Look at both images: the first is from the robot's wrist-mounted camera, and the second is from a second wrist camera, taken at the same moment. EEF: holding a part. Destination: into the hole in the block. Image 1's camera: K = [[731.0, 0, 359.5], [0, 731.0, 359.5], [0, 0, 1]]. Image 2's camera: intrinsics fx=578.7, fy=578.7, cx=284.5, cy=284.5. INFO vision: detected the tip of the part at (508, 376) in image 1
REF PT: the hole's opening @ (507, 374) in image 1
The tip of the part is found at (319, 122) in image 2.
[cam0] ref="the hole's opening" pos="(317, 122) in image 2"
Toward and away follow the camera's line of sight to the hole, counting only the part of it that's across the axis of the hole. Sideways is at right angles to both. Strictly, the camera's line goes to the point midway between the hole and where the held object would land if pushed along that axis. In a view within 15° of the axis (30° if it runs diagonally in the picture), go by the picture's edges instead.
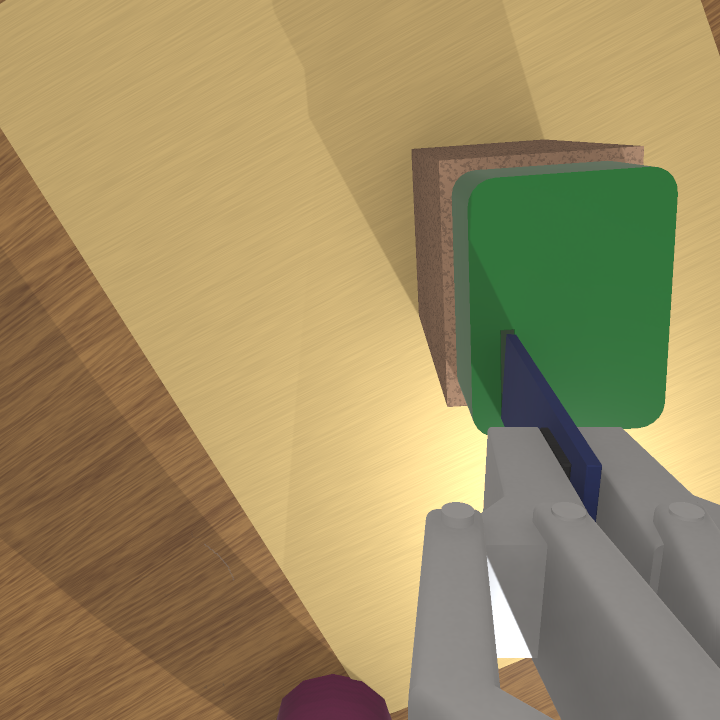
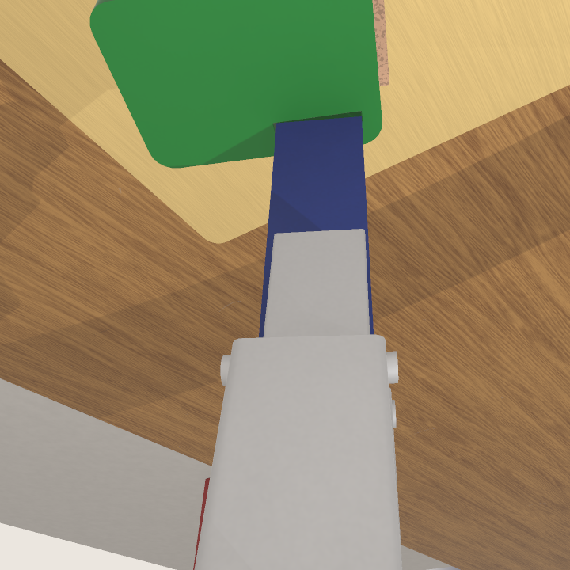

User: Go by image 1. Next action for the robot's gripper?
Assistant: Roll the part 4 degrees counterclockwise, as seen from its back end. Then slide it straight in.
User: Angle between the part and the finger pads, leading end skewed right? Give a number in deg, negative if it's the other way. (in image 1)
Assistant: 1
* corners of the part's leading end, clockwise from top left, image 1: (506, 333), (515, 334), (510, 418), (500, 418)
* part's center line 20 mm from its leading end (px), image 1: (523, 405)
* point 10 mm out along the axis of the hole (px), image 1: (516, 388)
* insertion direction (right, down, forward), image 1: [0.00, -0.30, 0.95]
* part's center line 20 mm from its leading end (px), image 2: (318, 174)
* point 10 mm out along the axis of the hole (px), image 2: (316, 146)
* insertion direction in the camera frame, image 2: [0.05, -0.79, 0.61]
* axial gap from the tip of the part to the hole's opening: 0 mm
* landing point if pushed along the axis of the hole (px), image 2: (319, 122)
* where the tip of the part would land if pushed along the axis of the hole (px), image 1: (508, 376)
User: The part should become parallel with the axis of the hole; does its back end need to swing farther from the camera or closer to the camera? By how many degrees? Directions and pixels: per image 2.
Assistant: 1 degree closer
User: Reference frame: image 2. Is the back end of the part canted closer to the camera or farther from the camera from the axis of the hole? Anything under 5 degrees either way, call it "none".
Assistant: none
